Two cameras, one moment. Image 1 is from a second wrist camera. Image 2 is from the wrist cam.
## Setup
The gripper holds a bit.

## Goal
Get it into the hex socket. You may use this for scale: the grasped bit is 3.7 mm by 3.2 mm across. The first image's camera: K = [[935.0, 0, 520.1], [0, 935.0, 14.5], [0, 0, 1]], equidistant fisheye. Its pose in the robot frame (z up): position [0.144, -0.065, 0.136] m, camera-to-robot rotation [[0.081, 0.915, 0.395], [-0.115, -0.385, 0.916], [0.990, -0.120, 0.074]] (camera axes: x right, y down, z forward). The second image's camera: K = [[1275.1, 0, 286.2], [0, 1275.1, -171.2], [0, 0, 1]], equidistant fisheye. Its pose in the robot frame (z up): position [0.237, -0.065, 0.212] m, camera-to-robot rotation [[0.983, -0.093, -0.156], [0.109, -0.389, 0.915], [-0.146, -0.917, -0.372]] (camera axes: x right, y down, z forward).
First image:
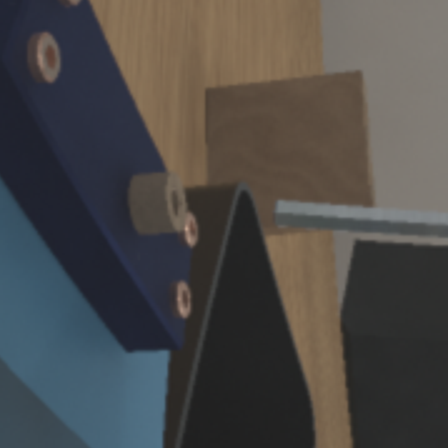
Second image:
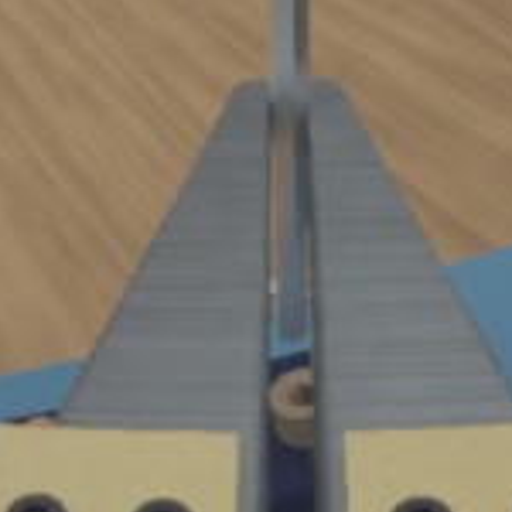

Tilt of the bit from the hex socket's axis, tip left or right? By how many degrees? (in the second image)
Left, 7°
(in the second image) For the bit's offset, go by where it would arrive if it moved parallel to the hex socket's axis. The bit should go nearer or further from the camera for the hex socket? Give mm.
Further, 4 mm.
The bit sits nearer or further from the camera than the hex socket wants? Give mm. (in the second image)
Nearer, 4 mm.
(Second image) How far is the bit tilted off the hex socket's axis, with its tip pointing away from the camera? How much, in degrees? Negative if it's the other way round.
8
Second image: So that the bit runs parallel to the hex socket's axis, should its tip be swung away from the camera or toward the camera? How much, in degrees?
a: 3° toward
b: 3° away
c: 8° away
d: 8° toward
d
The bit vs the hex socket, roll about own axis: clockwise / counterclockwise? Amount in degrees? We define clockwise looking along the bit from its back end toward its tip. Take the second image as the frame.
Hard to tell from this view: probably between 14° clockwise and 14° counterclockwise. A closer look or another angle would help.
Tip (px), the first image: (276, 213)
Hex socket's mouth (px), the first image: (176, 201)
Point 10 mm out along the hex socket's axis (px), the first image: (246, 194)
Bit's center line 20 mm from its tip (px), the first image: (428, 224)
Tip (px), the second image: (291, 331)
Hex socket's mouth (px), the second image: (302, 393)
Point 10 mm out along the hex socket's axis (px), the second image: (290, 337)
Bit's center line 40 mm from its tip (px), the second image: (288, 57)
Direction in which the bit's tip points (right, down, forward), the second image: [0.01, 0.88, 0.48]
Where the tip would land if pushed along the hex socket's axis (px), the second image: (308, 414)
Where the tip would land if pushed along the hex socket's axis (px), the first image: (173, 222)
